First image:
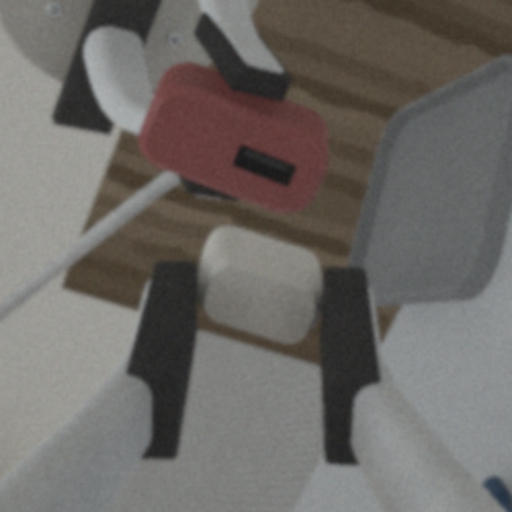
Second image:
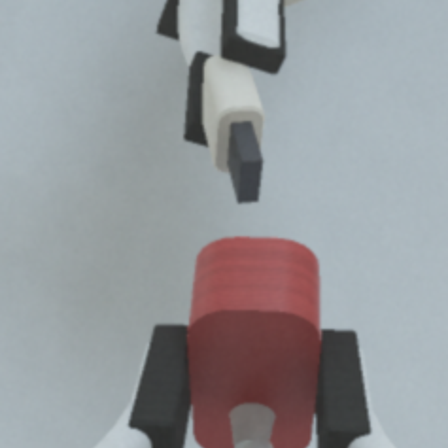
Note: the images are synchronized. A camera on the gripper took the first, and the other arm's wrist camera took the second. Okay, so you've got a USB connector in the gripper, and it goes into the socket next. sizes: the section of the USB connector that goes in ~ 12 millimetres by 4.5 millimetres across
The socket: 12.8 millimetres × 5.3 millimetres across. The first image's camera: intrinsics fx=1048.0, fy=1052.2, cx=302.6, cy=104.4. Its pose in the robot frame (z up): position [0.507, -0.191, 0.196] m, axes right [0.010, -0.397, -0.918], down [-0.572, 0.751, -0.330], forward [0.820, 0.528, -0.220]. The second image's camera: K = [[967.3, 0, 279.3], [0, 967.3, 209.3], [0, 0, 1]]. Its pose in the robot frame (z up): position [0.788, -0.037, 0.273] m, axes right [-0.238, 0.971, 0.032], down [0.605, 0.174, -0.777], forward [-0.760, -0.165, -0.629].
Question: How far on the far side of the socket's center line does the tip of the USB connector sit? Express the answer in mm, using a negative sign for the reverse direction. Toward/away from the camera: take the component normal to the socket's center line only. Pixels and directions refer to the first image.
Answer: -2.3
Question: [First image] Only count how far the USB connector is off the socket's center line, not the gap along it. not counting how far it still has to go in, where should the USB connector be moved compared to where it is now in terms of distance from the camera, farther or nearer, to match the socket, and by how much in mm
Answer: farther, 2.3 mm
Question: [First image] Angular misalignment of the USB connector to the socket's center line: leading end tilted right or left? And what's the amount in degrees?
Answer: 1° left
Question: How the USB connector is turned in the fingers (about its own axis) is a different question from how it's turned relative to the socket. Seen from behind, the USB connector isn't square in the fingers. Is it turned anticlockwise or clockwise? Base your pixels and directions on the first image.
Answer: clockwise
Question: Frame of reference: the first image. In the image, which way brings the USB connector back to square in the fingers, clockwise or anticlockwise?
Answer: anticlockwise
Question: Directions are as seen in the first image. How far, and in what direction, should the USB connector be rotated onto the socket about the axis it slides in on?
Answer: 4 degrees clockwise
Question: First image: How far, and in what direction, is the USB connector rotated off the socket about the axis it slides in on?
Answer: 4 degrees counterclockwise
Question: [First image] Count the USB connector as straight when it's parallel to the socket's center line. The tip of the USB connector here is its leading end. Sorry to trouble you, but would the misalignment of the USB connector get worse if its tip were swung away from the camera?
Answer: Yes
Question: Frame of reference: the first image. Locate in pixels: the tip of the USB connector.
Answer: [260, 246]
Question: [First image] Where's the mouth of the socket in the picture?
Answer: [264, 165]
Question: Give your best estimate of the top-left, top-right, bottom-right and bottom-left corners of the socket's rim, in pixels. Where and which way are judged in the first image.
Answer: [240, 143], [298, 166], [288, 187], [231, 165]
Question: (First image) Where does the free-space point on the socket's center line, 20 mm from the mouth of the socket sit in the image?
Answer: [260, 209]
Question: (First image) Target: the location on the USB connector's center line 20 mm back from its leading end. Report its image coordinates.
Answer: [260, 281]
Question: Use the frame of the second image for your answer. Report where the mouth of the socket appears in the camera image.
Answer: [255, 336]
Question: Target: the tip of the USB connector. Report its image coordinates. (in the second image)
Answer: [250, 183]
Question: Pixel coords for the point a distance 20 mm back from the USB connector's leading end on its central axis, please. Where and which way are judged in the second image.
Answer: [231, 117]
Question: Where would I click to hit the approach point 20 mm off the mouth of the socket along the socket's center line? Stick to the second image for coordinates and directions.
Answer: [259, 251]
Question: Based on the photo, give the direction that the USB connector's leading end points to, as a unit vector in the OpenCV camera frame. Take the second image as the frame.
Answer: [0.22, 0.72, -0.66]
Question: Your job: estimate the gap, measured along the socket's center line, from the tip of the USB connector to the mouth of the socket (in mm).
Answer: 38.5
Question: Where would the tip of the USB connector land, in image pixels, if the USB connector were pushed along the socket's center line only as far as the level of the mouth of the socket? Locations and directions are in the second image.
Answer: [241, 335]
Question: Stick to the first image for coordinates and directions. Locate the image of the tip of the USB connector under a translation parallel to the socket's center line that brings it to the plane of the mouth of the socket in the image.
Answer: [268, 155]
